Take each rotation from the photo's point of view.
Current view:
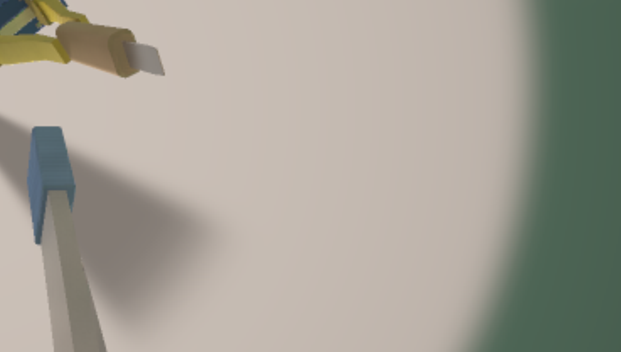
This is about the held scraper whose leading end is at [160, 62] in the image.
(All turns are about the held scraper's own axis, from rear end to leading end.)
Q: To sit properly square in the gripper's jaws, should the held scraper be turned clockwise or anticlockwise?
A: anticlockwise

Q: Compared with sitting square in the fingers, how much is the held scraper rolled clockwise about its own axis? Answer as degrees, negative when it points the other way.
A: 15
